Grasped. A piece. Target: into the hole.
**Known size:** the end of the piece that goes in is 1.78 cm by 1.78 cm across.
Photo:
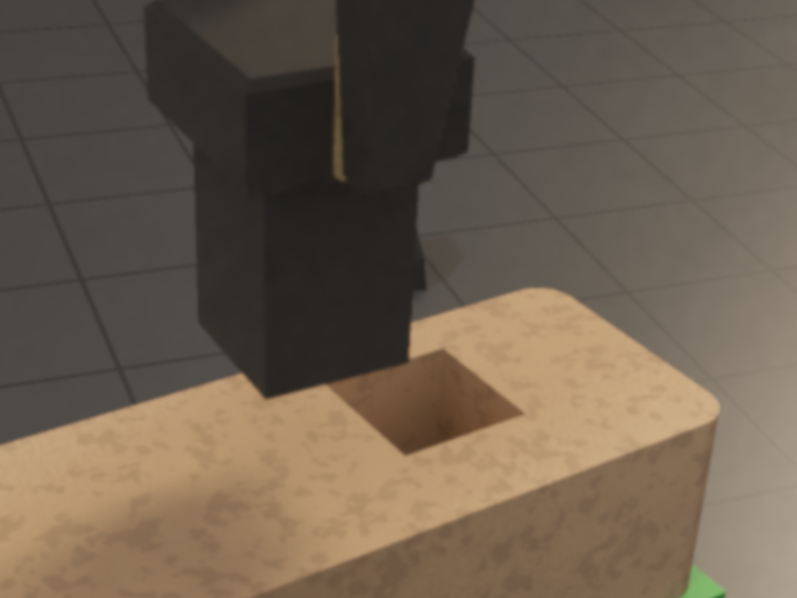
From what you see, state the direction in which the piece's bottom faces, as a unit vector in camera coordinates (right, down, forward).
[-0.07, 0.84, 0.53]

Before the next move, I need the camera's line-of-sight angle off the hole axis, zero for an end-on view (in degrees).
57.1°

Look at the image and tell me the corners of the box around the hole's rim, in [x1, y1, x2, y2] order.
[325, 348, 526, 456]

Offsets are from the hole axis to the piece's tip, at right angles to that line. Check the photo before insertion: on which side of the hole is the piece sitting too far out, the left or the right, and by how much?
The left, 14.8 mm

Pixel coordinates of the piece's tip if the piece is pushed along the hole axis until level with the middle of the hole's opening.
(301, 445)

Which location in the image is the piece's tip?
(302, 346)

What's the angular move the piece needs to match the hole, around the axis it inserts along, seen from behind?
4.4 degrees counterclockwise

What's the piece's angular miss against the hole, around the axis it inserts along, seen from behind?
4.4 degrees clockwise

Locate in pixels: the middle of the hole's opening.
(425, 399)

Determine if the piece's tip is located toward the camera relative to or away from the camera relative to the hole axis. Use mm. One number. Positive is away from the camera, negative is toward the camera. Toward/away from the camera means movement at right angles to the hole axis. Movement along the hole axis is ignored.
-11.1
